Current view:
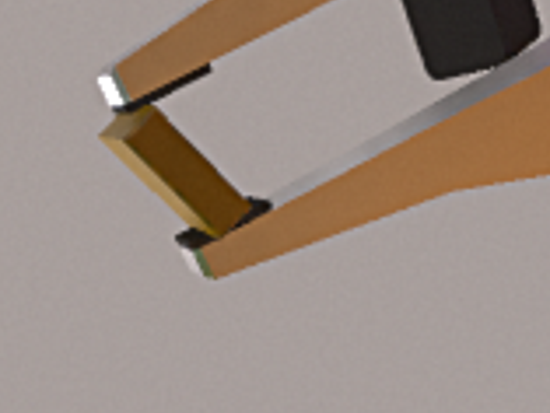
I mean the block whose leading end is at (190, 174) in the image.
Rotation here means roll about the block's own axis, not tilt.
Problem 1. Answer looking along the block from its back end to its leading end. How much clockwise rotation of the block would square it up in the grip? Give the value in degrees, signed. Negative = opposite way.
-20

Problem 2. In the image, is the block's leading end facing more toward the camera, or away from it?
Toward

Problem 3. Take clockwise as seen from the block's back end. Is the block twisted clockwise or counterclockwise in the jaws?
Clockwise
